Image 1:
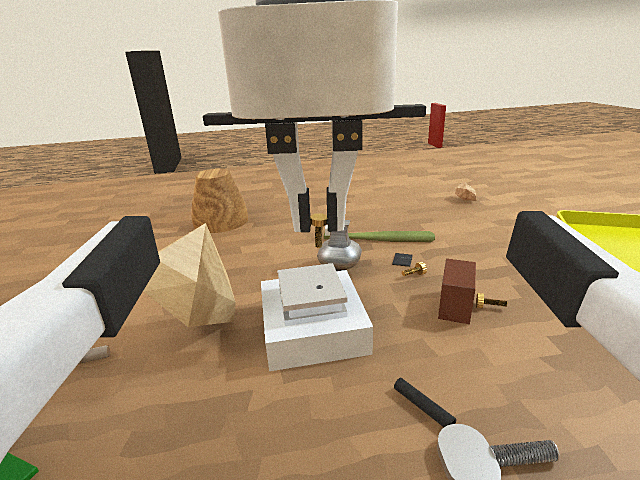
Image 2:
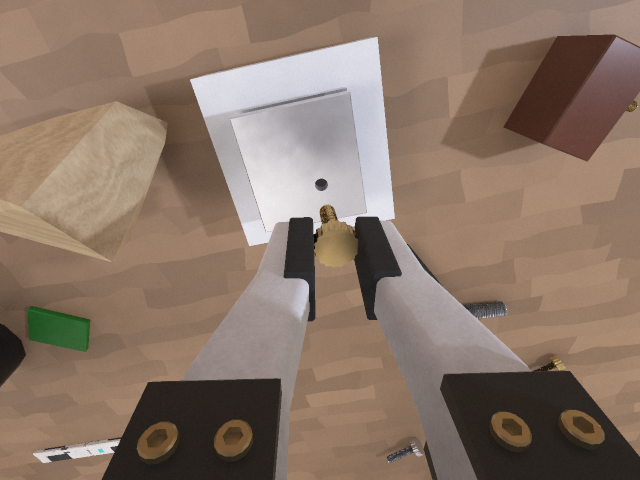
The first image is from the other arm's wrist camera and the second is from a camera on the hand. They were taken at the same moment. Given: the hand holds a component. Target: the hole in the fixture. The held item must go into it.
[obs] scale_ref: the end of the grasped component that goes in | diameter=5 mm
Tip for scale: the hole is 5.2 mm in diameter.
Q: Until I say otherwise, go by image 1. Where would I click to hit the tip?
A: (318, 246)
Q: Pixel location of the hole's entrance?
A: (319, 287)
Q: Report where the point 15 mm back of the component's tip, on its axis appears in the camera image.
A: (318, 226)
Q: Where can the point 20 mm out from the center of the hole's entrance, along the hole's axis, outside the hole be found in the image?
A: (318, 262)
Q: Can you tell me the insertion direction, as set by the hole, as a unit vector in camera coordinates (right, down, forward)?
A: [0.04, 0.89, 0.45]
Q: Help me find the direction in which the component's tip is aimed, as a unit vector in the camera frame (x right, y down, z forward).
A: [-0.02, 0.89, 0.46]
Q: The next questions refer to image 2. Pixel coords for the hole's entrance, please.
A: (321, 184)
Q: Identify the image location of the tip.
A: (327, 211)
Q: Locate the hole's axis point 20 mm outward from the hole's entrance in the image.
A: (323, 205)
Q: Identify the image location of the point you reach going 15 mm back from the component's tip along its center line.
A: (333, 234)
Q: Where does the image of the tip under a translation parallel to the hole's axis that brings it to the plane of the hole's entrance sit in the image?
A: (323, 177)
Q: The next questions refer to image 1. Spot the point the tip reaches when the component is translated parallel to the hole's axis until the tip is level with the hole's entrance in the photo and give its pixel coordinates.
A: (320, 284)
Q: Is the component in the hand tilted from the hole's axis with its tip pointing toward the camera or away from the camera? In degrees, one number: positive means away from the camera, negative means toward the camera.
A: 1
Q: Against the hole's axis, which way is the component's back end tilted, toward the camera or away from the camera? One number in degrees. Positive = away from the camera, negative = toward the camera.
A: -1
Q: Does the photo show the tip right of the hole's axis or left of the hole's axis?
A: right
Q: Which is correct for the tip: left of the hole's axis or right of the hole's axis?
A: right
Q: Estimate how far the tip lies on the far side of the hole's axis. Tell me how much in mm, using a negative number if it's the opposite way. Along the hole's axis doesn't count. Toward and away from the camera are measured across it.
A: 3
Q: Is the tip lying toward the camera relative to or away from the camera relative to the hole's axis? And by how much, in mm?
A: 3 mm away
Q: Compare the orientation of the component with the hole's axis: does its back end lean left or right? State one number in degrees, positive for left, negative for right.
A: -4
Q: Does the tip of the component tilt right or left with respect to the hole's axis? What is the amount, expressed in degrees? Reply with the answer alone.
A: 4 deg left
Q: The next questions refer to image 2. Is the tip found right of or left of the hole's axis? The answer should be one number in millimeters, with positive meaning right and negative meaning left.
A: 1
